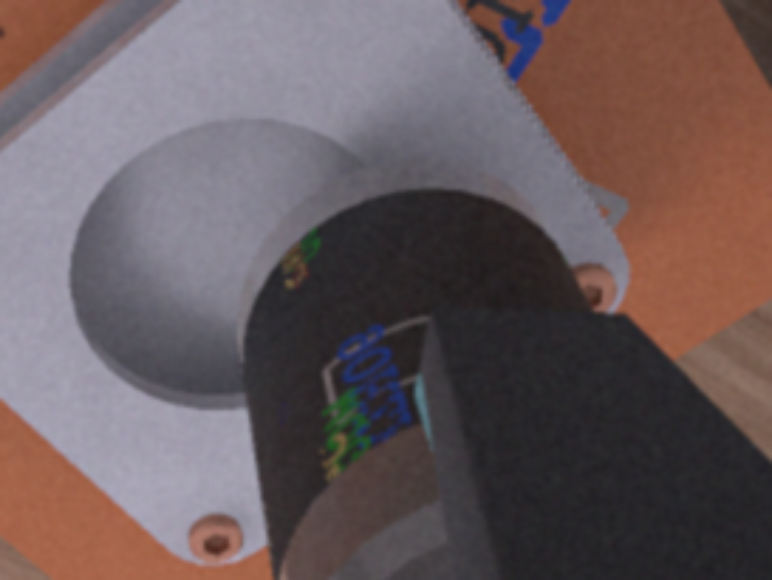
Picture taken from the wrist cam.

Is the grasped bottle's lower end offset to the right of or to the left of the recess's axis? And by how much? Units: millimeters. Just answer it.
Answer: Right, 14.9 mm
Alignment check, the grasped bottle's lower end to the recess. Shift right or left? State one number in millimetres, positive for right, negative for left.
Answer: -14.9
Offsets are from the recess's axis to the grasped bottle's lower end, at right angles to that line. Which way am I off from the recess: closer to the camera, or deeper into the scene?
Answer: Deeper into the scene.
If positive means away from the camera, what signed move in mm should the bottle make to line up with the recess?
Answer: -6.4 mm
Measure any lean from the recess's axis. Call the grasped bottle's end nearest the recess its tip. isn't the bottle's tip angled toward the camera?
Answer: no
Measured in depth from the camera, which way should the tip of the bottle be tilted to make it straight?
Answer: Toward the camera
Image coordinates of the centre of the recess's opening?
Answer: (234,274)
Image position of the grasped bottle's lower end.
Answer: (397,308)
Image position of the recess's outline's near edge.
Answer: (186,129)
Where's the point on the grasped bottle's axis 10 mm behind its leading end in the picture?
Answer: (412,354)
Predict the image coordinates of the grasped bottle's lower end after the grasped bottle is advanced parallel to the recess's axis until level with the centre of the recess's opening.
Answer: (387,279)
